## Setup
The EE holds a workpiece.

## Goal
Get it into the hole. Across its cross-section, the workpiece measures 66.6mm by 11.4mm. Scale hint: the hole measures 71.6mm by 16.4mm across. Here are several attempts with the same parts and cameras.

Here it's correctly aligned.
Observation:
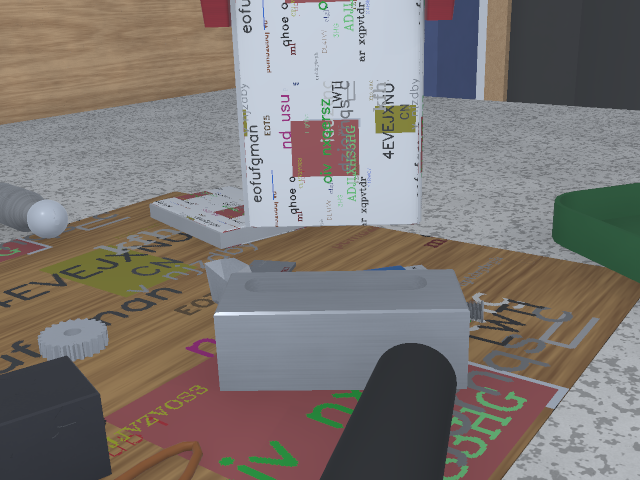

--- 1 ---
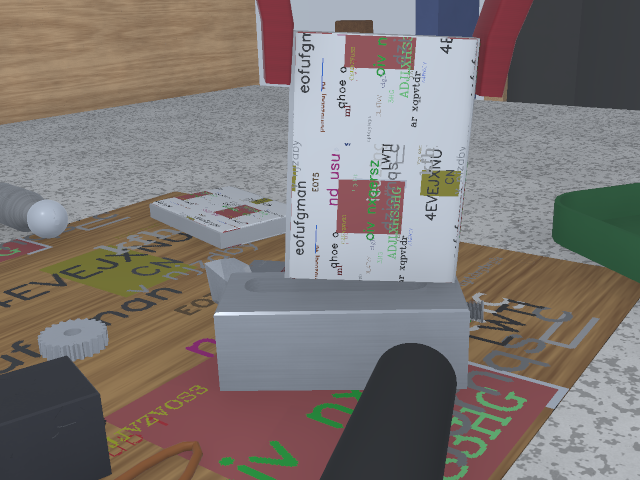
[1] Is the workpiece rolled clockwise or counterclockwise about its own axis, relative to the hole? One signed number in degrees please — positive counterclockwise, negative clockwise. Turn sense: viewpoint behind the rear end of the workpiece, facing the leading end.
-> 3
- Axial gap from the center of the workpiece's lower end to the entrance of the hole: 3 mm

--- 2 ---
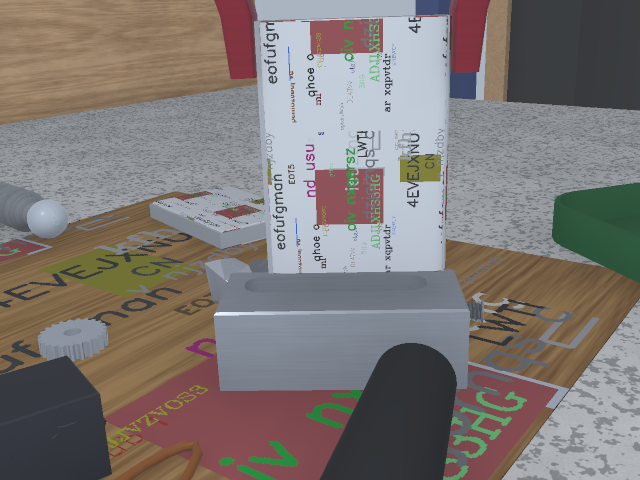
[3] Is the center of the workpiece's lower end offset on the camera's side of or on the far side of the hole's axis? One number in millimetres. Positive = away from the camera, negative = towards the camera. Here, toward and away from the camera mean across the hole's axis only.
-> -6
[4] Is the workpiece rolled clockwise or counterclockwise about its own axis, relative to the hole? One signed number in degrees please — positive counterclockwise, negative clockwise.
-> 0
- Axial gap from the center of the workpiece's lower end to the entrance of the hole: 9 mm

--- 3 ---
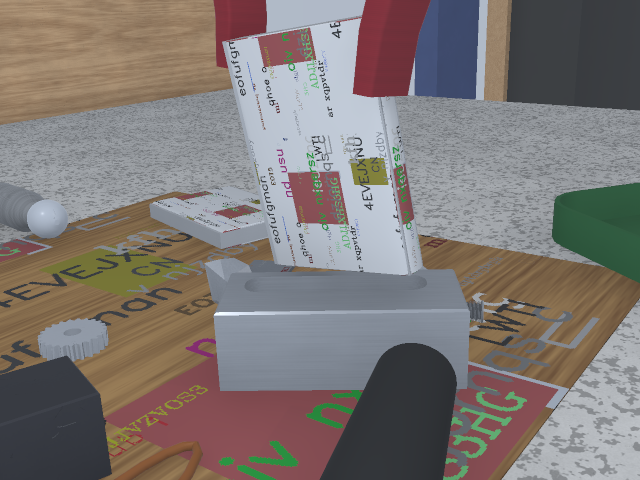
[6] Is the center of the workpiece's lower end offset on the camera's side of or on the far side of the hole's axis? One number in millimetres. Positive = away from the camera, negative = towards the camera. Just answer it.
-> 2
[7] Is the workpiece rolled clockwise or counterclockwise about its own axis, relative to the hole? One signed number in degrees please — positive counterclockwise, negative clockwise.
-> -35
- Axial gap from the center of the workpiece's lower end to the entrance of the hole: 7 mm

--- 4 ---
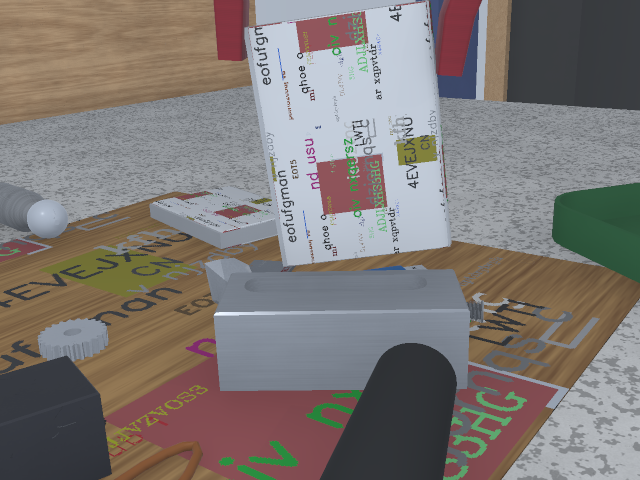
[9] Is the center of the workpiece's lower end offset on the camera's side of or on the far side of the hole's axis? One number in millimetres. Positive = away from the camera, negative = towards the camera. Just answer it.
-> 6
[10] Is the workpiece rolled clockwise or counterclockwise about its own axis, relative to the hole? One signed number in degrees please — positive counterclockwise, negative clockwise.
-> 0
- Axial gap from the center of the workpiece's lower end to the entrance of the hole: 10 mm

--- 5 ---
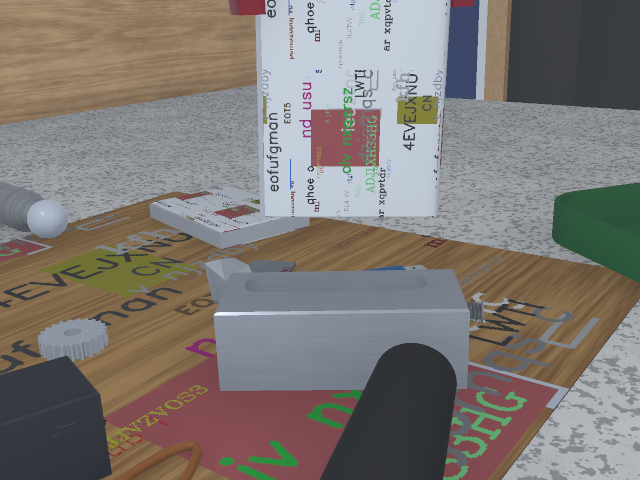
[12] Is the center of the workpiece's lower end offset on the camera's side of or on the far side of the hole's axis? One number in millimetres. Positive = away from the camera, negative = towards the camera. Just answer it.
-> -2
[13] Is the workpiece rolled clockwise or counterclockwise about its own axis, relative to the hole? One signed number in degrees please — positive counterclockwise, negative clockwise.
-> 3
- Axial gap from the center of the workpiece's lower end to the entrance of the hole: 29 mm

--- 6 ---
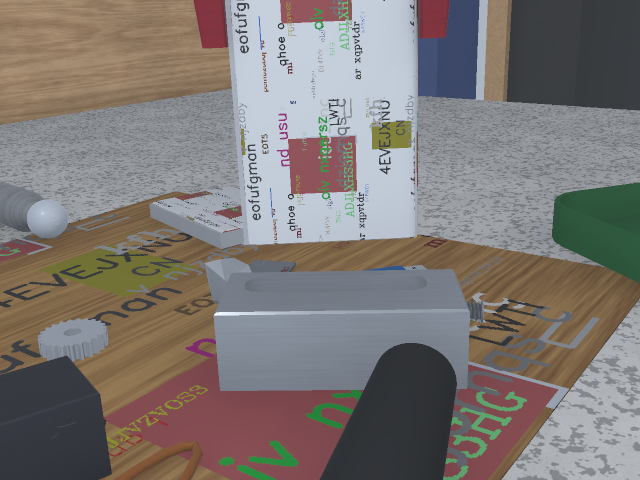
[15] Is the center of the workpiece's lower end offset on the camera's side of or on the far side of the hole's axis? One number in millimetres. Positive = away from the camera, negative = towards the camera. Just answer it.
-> 1
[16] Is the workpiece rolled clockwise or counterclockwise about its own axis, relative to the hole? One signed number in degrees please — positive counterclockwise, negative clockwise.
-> 3
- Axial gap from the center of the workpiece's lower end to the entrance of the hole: 19 mm

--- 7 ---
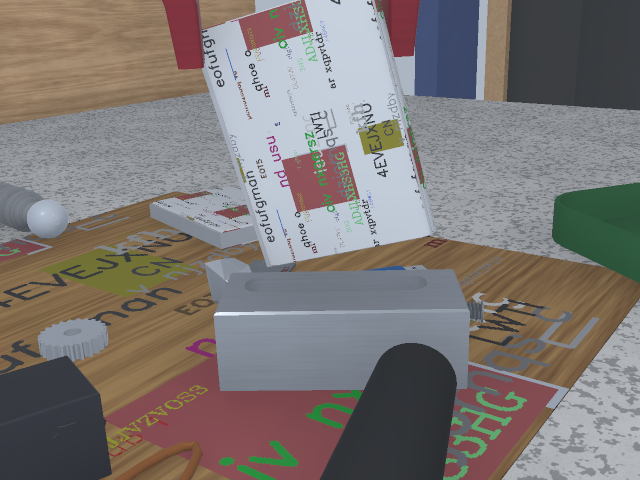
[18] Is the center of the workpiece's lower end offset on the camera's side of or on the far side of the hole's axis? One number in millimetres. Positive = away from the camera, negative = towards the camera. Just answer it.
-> -4
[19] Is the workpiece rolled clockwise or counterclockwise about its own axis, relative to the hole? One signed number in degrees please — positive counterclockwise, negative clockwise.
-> -11
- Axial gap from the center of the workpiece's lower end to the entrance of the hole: 16 mm
